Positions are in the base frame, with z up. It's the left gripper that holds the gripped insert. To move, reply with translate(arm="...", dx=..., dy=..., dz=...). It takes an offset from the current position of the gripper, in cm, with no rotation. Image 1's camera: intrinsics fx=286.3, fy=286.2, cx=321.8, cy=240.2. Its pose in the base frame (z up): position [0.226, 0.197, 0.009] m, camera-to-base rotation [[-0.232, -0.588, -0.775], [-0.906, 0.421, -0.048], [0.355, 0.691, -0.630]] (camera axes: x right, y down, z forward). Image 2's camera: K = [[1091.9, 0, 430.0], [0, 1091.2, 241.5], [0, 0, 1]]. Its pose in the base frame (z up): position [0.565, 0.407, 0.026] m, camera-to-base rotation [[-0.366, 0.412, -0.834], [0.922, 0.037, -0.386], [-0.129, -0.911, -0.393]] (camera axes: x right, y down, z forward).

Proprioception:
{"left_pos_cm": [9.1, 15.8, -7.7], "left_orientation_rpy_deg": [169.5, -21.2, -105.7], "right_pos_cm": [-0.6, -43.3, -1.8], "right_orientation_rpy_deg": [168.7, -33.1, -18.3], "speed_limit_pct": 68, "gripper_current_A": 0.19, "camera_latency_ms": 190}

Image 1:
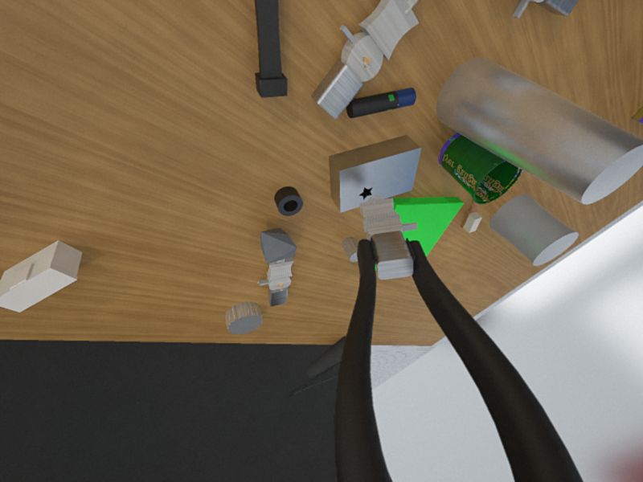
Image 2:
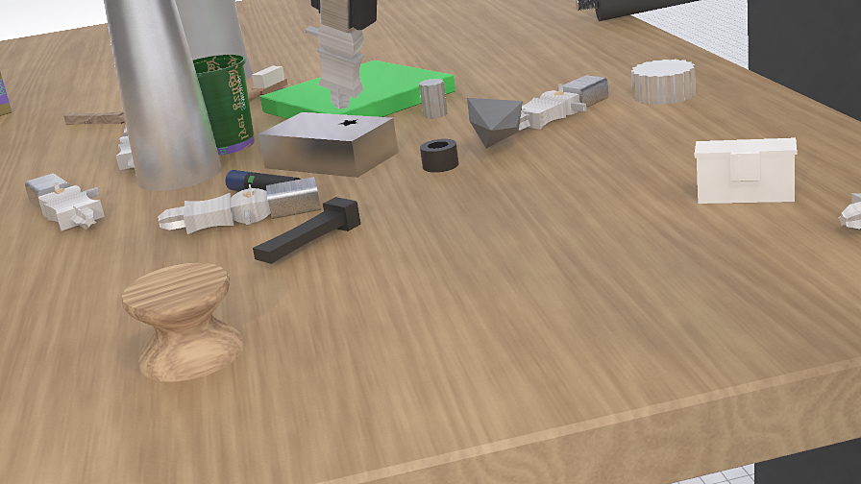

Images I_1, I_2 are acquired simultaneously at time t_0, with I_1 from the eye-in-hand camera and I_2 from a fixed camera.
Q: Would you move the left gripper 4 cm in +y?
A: translate(arm="left", dx=0.0, dy=4.0, dz=0.0)
